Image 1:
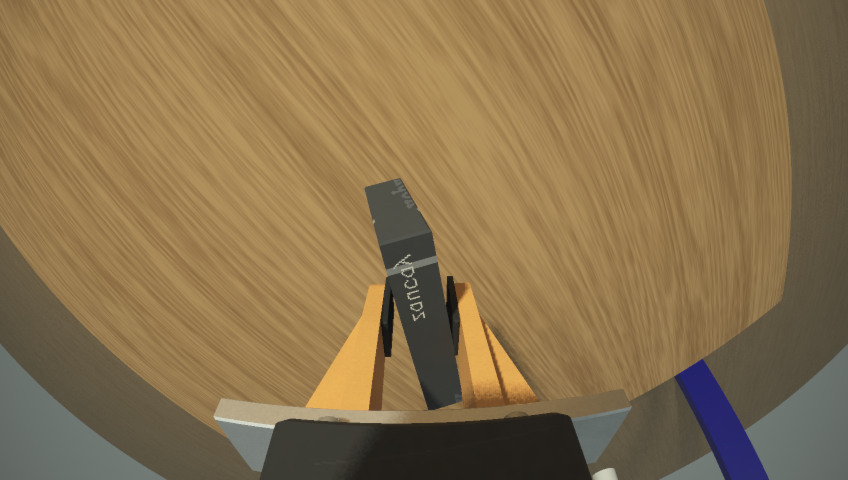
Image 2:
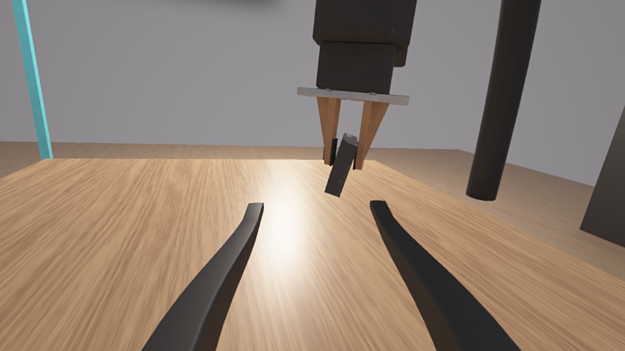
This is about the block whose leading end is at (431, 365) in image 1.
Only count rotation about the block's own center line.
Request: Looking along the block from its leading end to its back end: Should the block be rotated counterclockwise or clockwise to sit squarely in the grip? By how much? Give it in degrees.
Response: counterclockwise, 12 deg

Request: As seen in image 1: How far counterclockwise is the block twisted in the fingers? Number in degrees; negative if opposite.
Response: 12

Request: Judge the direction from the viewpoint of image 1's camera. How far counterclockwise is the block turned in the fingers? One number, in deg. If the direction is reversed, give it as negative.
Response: 12

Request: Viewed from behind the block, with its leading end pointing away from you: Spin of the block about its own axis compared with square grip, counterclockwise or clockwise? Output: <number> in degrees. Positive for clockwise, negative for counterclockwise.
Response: -12
